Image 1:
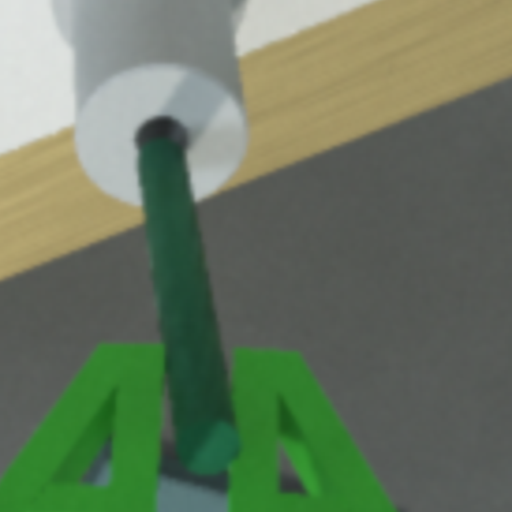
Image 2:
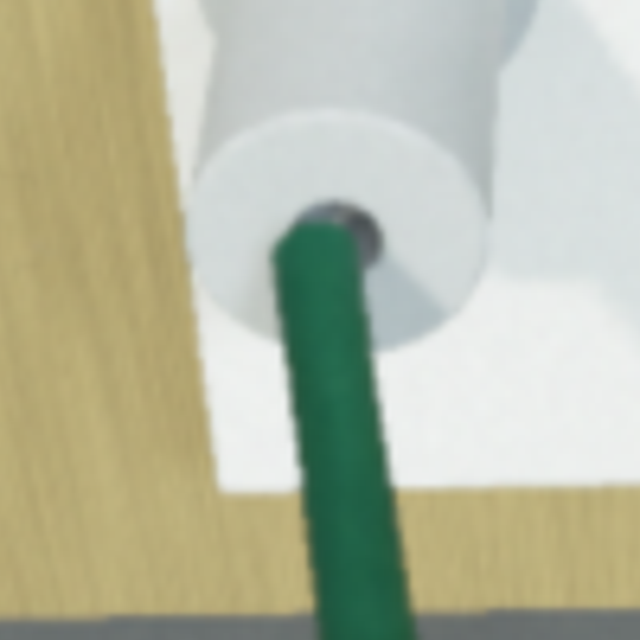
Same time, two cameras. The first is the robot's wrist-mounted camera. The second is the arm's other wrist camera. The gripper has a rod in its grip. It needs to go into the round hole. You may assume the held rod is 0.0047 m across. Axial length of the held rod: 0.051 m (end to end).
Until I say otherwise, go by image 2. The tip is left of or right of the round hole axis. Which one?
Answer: left

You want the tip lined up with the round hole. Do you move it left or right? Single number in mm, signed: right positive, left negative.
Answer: 1.0

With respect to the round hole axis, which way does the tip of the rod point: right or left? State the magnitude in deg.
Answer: 9.7° left

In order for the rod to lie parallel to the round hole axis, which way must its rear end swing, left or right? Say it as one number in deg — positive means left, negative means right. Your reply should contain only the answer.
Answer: 9.7

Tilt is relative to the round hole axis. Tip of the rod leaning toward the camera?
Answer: Yes

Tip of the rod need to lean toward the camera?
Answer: No

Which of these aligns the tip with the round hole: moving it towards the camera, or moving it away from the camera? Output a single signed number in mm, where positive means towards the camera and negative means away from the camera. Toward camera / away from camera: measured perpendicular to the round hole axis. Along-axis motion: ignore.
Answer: -0.4
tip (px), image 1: [161, 161]
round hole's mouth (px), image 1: [162, 139]
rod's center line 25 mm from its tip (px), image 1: [181, 285]
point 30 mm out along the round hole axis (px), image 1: [180, 341]
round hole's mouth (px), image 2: [336, 241]
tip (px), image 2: [314, 255]
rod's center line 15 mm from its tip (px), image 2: [342, 452]
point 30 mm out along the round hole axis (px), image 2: [293, 618]
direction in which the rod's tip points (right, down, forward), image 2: [-0.09, -0.72, 0.69]
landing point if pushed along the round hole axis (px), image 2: [317, 232]
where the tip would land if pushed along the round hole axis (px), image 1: [160, 149]

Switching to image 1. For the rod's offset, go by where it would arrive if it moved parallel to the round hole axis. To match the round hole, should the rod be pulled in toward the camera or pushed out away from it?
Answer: Pulled in

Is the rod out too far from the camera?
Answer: Yes

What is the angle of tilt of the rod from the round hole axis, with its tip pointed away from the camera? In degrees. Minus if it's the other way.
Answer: 10.1

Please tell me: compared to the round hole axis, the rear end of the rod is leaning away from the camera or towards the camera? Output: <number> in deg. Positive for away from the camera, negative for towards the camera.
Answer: -10.1

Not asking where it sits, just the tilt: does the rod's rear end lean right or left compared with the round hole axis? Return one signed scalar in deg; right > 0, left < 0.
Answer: 1.8

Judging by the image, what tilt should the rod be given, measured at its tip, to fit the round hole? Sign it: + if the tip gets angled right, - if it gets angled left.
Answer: 1.8°
